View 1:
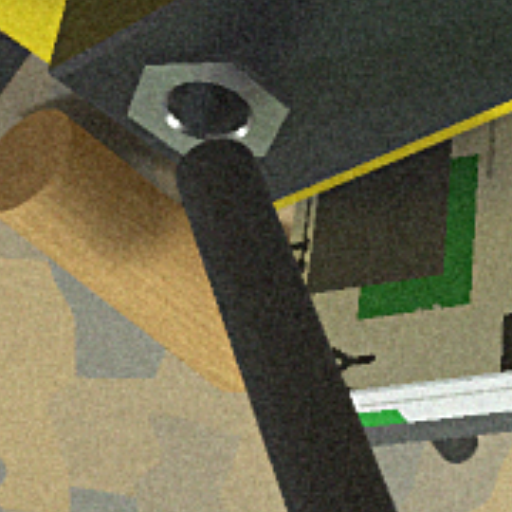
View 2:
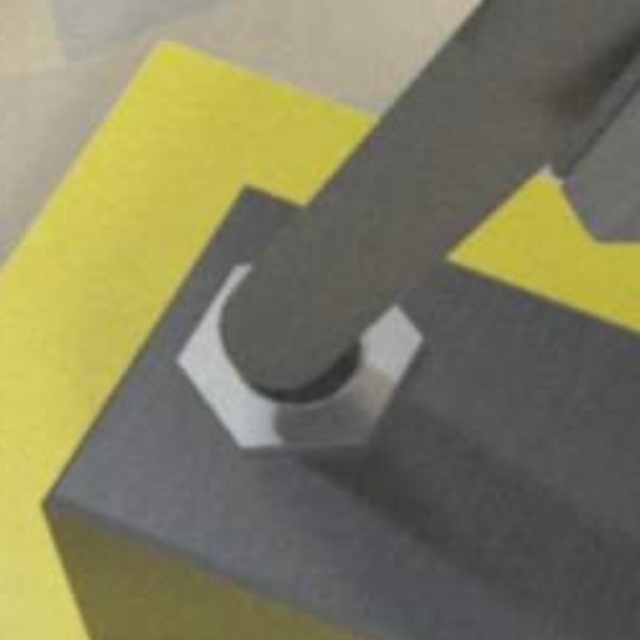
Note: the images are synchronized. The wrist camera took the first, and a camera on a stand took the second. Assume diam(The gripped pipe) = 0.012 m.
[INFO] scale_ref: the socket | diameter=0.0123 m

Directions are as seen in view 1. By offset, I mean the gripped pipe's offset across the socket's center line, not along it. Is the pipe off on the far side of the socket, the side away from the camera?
Yes
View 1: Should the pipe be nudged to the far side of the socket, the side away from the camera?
No
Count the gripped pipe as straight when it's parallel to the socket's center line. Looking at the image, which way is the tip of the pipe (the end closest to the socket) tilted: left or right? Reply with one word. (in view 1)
left
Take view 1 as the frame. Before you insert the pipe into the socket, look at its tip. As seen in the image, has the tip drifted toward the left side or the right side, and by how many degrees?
The left side, 19 degrees
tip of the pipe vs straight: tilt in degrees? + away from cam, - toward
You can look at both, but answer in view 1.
+17°
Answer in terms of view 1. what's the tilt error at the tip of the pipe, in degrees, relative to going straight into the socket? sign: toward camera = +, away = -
-17°
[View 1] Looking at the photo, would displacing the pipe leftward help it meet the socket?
Yes
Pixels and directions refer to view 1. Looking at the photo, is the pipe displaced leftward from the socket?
No
